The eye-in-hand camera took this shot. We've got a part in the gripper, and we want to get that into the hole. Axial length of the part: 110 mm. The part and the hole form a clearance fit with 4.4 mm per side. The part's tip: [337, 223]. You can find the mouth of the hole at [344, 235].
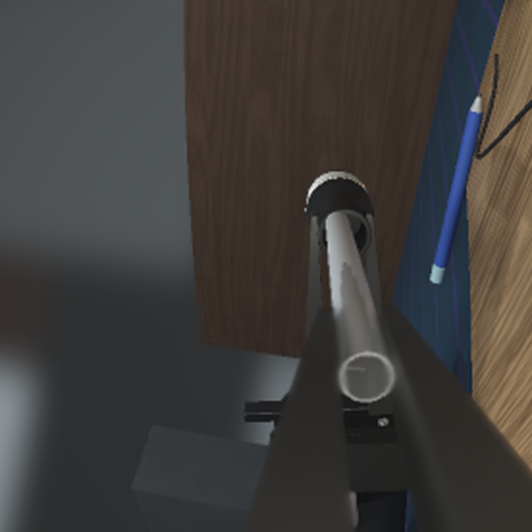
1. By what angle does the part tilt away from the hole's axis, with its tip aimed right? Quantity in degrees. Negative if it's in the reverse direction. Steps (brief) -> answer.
Tip at [337, 223]
50 mm back along its center line: [344, 262]
If it were straight, that would be at [344, 263]
The difference has a component of 0.7 px right
At about 4.4 px/mm, that's 0.7 / 4.4 = 0.2 mm
Its tail end leans asin(0.2 / 50) = 0° that way
=> 0
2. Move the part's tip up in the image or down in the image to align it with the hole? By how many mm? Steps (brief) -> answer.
Tip at [337, 223], hole at [344, 235]
Gap along the axis ≈ 23.6 mm
Pushed straight in, it lands at [335, 210]
Its miss has a component of 24.8 px up in the image
Scale that way ≈ 2.78 px/mm
Offset = 24.8 / 2.78 = 8.9 mm
=> 8.9 mm down
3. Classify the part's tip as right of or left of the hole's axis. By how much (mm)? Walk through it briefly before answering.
Tip at [337, 223], hole at [344, 235]
Gap along the axis ≈ 23.6 mm
Pushed straight in, it lands at [335, 210]
Its miss has a component of 9.4 px left
Scale that way ≈ 2.83 px/mm
Offset = 9.4 / 2.83 = 3.3 mm
=> 3.3 mm left
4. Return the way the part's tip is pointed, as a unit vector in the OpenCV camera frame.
[-0.08, -0.34, 0.94]
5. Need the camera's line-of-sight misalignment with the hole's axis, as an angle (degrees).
12
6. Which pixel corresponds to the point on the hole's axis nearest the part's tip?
[348, 250]
